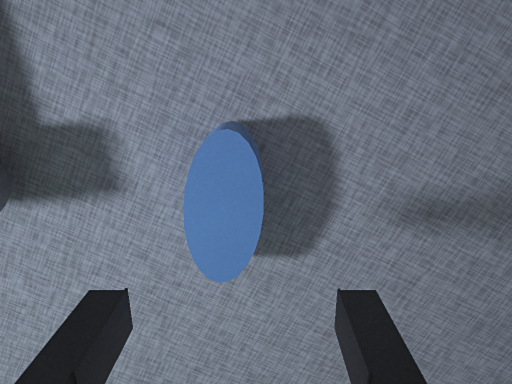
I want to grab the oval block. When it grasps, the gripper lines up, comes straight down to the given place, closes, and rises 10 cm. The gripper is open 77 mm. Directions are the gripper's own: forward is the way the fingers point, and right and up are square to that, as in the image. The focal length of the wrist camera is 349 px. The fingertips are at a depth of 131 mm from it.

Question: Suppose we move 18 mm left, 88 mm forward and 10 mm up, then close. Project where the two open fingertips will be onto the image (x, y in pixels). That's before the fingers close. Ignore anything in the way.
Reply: (148, 203) and (276, 202)

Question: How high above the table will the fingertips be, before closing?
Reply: 15 mm

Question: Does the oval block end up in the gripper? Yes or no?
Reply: Yes
